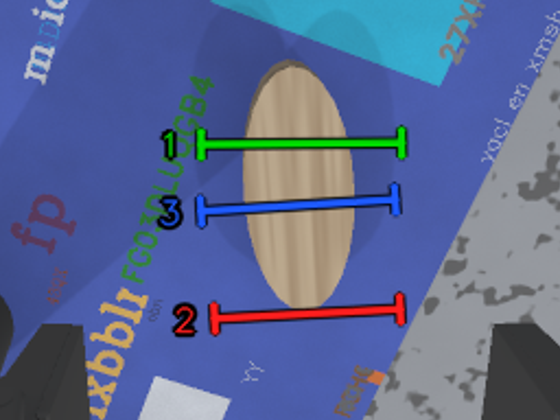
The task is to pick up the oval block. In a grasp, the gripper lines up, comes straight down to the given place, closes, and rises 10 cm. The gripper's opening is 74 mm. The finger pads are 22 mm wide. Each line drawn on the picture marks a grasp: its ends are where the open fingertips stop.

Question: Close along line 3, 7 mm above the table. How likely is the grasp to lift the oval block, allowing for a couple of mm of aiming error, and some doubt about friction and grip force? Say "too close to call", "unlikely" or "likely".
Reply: likely
